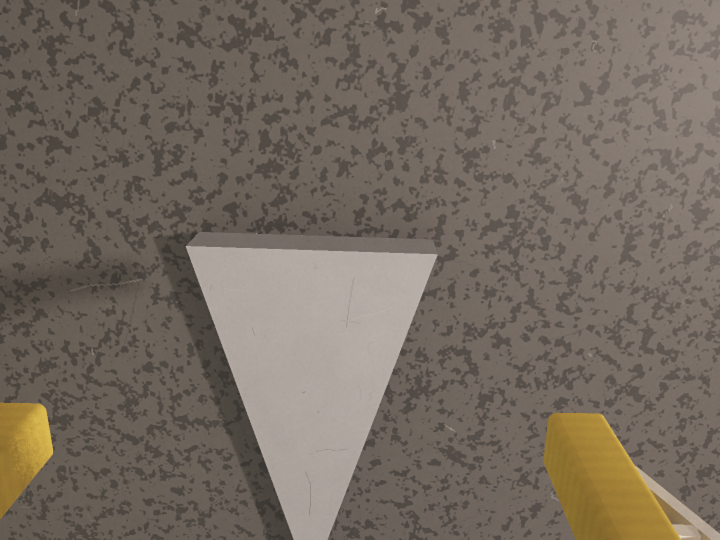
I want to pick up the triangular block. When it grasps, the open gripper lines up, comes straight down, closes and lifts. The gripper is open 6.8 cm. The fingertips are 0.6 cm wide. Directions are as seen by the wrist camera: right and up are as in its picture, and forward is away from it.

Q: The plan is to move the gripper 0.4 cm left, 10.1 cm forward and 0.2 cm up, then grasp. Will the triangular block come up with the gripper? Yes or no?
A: Yes

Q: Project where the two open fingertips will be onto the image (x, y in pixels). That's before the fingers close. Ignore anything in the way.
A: (203, 337) and (433, 341)

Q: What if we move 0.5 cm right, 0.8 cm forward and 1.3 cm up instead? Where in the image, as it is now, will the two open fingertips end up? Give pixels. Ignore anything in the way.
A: (113, 332) and (565, 339)

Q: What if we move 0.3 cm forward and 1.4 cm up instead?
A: (60, 327) and (539, 334)
